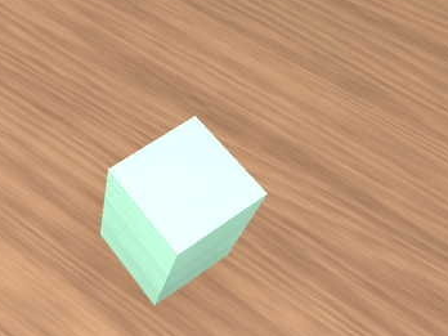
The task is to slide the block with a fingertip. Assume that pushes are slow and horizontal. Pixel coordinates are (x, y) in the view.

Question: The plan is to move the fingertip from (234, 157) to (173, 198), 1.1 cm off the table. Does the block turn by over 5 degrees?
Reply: Yes.
